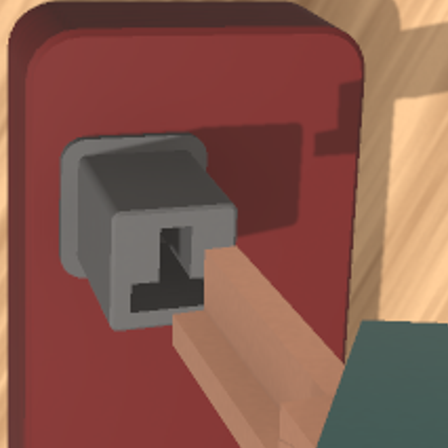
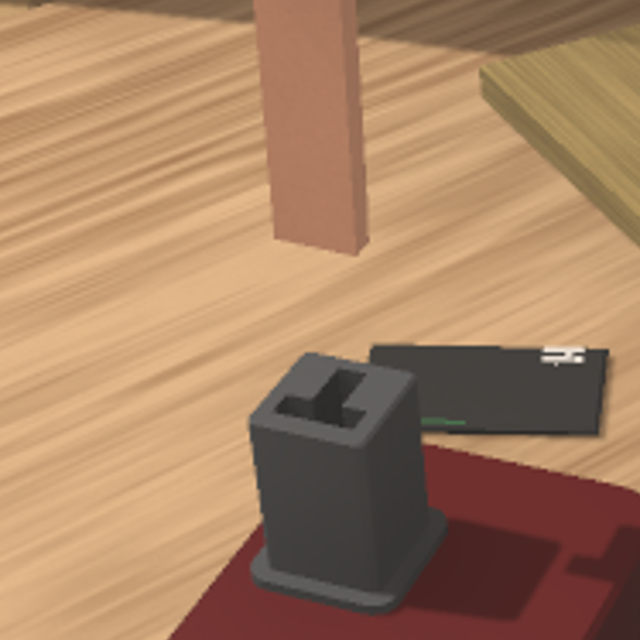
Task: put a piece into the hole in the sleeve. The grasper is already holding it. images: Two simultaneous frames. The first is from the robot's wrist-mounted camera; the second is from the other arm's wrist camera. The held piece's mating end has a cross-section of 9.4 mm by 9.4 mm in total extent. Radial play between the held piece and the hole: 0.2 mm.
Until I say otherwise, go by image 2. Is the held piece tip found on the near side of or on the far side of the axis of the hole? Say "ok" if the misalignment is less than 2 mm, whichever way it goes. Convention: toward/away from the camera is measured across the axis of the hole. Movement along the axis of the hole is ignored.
far side
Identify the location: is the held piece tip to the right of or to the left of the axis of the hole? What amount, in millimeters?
right, 2.2 mm
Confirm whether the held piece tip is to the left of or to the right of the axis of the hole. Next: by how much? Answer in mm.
right, 2.2 mm
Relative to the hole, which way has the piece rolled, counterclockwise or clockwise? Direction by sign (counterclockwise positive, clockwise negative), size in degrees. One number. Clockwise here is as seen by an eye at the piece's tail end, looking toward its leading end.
0.9
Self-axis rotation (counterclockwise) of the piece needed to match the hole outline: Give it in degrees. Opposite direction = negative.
-0.9
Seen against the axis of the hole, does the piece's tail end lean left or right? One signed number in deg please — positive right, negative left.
2.0
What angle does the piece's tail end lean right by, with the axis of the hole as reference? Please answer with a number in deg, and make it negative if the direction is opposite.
2.0
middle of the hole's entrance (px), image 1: (175, 268)
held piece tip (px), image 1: (219, 292)
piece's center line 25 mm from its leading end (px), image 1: (315, 411)
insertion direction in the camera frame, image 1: [-0.43, -0.26, 0.87]
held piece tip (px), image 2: (334, 225)
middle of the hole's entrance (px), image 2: (332, 395)
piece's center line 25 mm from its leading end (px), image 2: (320, 11)
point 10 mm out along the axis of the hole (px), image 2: (323, 319)
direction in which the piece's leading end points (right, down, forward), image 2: [-0.04, 0.81, 0.58]
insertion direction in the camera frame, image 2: [0.00, 0.82, 0.58]
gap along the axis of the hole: 18.7 mm
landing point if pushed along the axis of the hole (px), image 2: (350, 369)
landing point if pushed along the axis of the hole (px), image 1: (173, 226)
